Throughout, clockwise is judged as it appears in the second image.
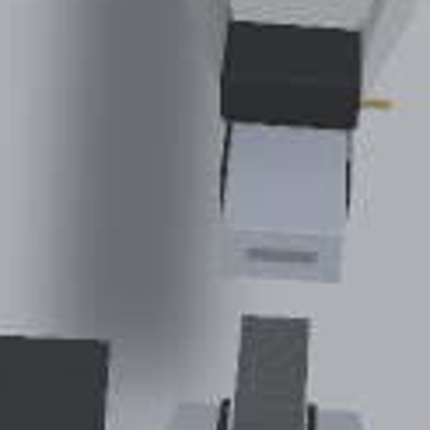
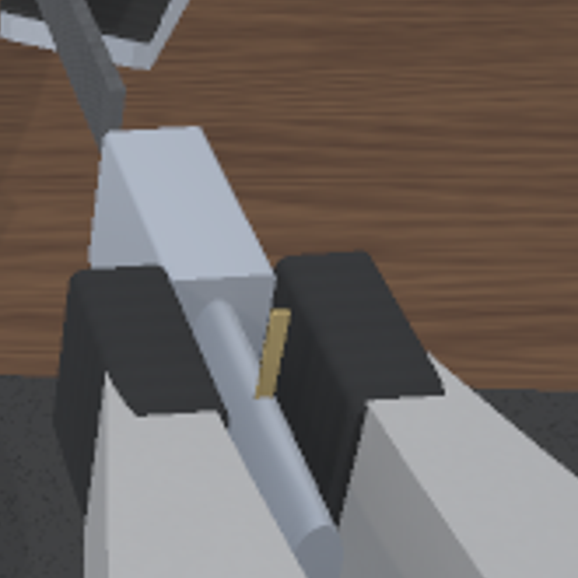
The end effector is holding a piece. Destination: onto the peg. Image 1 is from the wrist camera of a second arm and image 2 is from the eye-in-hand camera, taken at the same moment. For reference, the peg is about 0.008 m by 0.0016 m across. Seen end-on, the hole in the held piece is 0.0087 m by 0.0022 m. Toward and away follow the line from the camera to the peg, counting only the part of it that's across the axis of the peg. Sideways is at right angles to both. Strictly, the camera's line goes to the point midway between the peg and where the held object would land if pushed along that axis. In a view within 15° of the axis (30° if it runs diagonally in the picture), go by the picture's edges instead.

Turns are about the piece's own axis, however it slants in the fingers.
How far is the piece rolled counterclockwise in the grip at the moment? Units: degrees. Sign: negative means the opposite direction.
0

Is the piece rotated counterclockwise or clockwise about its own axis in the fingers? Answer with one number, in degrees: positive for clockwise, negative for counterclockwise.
0
